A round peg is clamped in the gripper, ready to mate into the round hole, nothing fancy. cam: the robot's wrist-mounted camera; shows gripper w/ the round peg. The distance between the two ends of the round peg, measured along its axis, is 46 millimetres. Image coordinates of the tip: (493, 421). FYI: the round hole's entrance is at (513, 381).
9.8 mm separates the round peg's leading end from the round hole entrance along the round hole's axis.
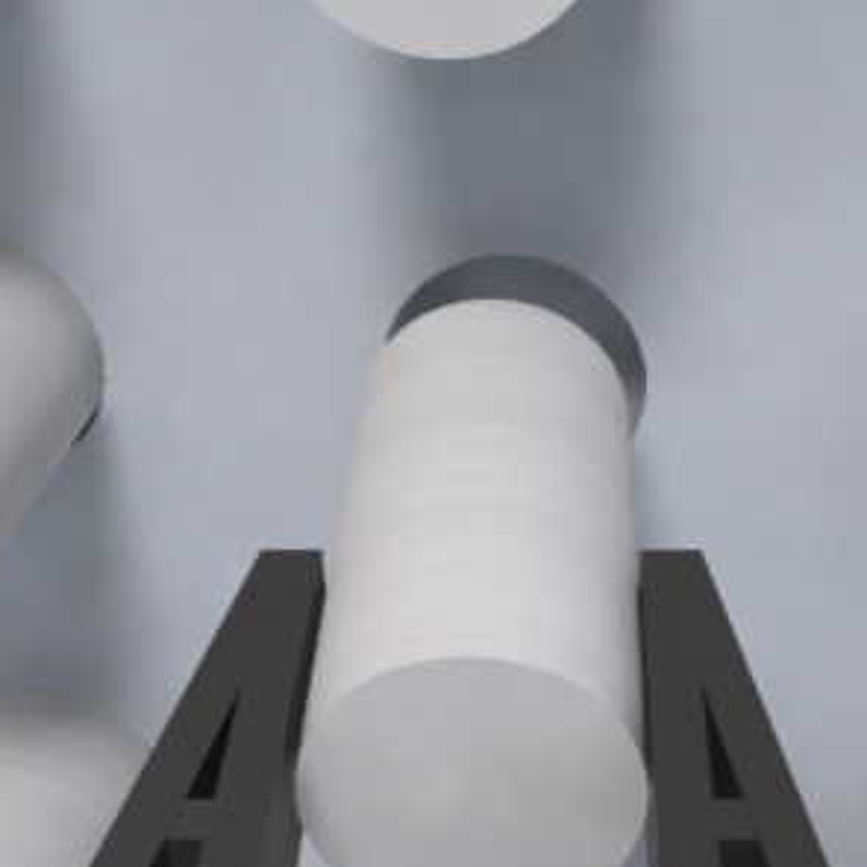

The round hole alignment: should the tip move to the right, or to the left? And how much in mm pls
Right, 0.6 mm
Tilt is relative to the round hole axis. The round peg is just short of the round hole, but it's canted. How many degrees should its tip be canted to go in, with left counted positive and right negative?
-7°
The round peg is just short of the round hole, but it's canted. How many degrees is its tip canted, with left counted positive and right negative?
+7°
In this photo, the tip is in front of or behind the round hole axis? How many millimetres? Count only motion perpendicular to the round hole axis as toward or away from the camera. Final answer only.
In front, 0.9 mm
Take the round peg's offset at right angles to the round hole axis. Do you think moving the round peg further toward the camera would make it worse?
Yes
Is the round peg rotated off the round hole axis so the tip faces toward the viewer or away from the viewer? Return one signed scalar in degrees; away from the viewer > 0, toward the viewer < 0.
-1
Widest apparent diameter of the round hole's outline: 267 px
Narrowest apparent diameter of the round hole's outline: 238 px
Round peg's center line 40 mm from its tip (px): (475, 733)
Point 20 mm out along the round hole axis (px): (480, 494)
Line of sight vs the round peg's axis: 30°
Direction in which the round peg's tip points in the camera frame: [0.00, -0.60, 0.80]
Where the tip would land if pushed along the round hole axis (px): (509, 369)
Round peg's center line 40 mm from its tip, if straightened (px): (407, 706)
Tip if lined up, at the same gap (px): (498, 433)
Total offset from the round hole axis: 1.1 mm
